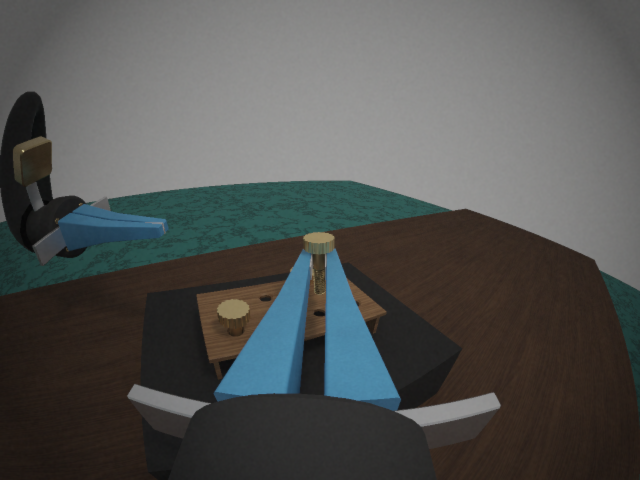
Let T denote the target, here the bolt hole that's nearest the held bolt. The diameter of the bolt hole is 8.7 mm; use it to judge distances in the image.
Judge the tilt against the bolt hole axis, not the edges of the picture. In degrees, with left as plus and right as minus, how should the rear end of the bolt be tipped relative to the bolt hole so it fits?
-6°

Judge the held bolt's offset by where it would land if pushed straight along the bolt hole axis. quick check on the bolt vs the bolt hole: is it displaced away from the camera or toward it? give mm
away from the camera, 5.5 mm

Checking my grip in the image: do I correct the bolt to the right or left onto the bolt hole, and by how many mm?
Right, 1.3 mm

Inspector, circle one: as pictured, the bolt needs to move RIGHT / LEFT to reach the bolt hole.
Right

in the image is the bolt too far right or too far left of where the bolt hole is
too far left
